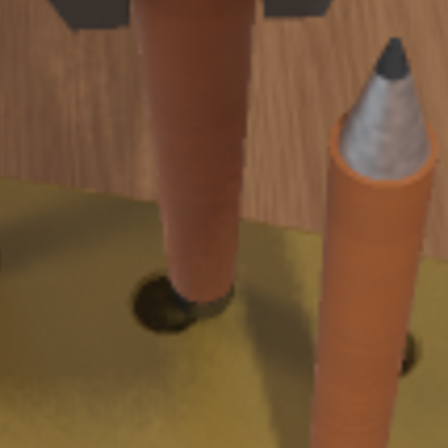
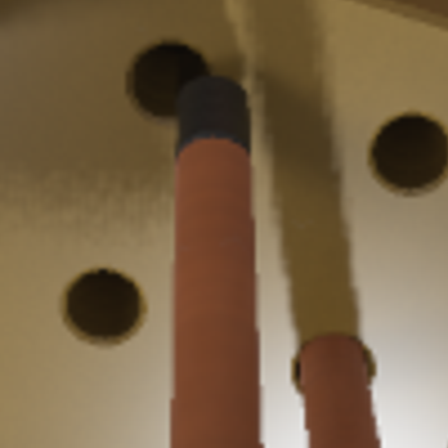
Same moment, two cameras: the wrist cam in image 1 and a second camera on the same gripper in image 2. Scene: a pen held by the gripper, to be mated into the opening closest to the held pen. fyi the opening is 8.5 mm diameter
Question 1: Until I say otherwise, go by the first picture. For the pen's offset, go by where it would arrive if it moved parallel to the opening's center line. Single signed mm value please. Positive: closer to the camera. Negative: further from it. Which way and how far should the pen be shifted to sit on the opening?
-1.0
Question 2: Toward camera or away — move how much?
1.0 mm away from the camera.
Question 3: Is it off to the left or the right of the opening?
right
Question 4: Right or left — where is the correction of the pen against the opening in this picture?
Left
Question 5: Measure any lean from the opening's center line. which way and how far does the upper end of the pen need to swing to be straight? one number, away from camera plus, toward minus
+21°
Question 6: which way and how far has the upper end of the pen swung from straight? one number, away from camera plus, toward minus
-21°
